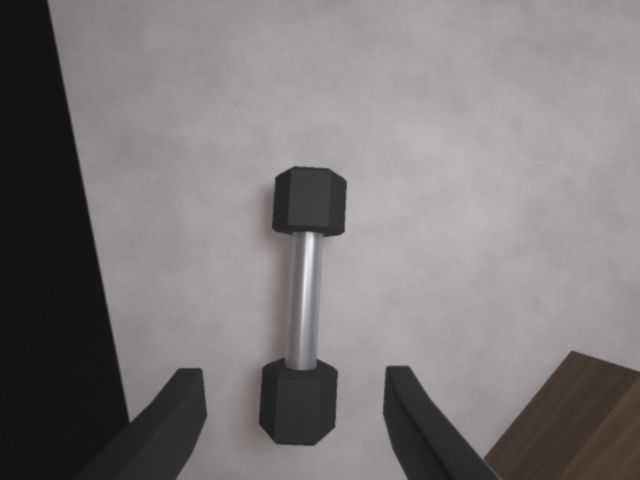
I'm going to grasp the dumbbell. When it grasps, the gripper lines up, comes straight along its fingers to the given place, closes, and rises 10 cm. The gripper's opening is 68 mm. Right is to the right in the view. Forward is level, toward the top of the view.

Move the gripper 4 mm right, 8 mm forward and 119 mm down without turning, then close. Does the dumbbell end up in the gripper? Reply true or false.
false
